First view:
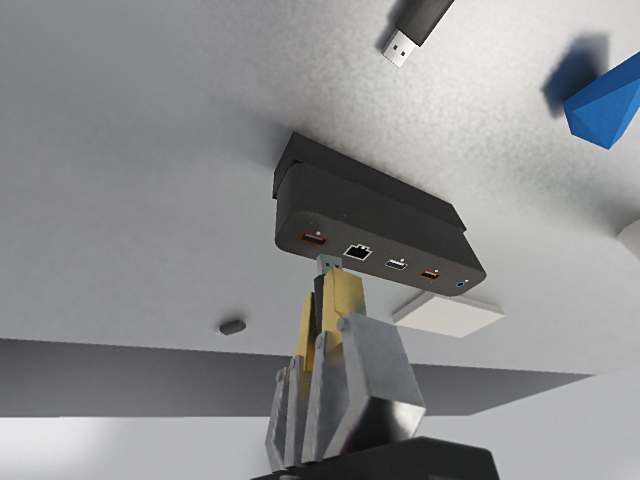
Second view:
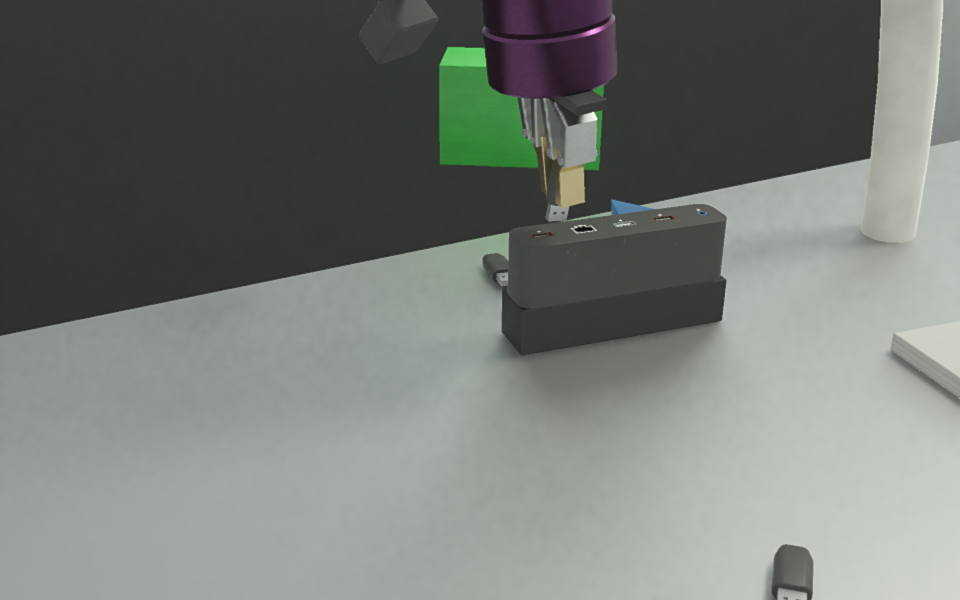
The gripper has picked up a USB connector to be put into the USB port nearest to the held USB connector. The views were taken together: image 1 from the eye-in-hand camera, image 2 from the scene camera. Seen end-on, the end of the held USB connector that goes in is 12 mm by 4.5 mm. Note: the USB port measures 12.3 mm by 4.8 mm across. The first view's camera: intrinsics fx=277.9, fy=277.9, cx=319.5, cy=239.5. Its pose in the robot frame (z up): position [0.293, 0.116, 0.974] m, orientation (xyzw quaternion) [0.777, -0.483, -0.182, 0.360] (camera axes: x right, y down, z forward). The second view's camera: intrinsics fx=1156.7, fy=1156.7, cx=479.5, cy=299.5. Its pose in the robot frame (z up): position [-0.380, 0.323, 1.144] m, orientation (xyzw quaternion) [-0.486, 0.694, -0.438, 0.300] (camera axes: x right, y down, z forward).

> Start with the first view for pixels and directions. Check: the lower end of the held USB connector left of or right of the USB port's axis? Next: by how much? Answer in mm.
Right, 7.0 mm
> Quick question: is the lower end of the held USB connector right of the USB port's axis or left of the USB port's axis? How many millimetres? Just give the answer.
Right, 7.0 mm
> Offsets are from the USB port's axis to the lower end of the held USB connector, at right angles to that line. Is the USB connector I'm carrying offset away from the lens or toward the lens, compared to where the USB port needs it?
It's offset away from the lens.
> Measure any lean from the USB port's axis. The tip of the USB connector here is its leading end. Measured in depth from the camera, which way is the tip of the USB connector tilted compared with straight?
Toward the camera
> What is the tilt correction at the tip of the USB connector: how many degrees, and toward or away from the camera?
10° away from the camera
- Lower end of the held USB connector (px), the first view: (329, 257)
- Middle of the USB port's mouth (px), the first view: (313, 239)
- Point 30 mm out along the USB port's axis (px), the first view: (316, 289)
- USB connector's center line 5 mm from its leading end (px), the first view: (329, 266)
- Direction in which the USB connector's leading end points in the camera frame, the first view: [-0.06, -0.84, 0.53]
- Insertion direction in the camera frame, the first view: [-0.07, -0.74, 0.67]
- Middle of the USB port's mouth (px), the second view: (542, 235)
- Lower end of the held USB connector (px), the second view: (555, 219)
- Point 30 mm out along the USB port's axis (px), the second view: (544, 187)
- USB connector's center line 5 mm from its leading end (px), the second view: (557, 212)
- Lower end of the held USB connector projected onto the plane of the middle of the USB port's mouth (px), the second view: (555, 233)
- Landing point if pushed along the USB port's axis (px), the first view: (327, 243)
